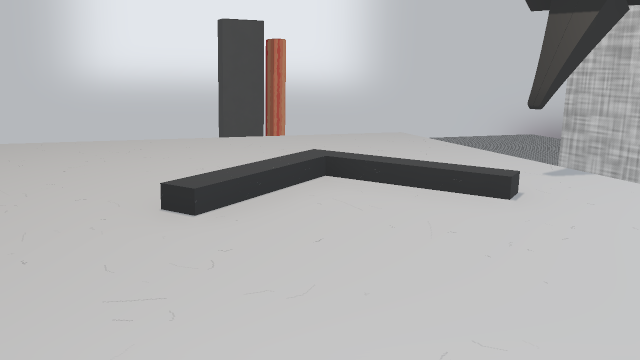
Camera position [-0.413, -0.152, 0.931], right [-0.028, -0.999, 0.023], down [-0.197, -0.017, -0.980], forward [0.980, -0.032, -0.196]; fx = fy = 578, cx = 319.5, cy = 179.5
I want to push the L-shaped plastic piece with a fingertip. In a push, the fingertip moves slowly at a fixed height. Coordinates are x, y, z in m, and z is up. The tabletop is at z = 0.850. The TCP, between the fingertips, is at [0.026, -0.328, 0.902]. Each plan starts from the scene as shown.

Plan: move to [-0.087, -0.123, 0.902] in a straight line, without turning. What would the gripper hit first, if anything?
Nothing

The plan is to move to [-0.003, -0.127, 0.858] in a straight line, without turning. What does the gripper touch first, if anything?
The L-shaped plastic piece

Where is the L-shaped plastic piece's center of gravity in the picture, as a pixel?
[335, 174]

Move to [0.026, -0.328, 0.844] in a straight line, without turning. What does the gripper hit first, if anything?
The table

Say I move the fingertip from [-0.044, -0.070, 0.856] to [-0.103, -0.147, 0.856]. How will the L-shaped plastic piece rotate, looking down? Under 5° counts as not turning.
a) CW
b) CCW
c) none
b

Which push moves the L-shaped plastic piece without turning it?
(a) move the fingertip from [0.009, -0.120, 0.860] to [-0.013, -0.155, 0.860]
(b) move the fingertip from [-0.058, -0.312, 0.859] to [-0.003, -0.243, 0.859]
(a)

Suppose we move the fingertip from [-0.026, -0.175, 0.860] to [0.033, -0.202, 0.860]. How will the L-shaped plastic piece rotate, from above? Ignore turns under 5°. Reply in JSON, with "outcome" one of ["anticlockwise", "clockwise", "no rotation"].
{"outcome": "no rotation"}

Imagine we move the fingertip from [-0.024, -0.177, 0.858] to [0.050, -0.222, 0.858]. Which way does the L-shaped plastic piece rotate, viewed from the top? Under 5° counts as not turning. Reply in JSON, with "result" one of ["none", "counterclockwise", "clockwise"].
{"result": "none"}

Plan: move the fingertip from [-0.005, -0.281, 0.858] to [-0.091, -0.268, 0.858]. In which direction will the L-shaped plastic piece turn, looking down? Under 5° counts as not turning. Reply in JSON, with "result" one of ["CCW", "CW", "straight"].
{"result": "CW"}

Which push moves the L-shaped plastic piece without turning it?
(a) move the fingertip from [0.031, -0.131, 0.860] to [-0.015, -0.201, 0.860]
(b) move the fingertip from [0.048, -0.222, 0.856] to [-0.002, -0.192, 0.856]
(b)

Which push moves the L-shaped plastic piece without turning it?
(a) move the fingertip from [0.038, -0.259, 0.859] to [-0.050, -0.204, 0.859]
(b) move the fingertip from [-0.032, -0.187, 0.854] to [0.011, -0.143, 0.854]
(b)

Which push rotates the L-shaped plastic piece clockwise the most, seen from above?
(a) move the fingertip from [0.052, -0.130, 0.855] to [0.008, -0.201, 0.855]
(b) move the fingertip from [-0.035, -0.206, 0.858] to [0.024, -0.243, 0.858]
(a)
